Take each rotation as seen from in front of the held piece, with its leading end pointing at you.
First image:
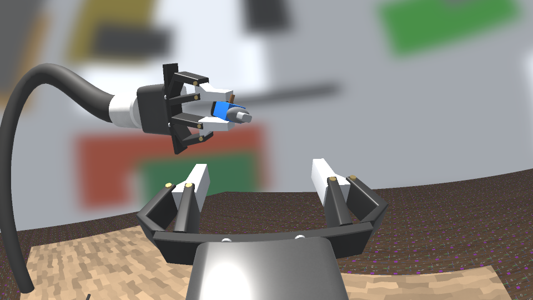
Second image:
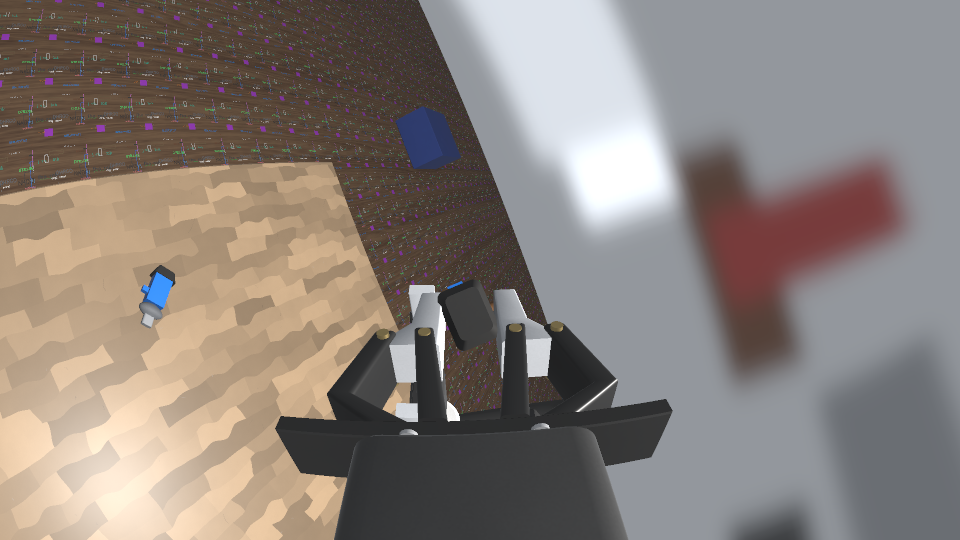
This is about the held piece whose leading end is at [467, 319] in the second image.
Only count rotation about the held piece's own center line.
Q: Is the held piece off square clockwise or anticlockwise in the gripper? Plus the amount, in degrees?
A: Clockwise, 21°
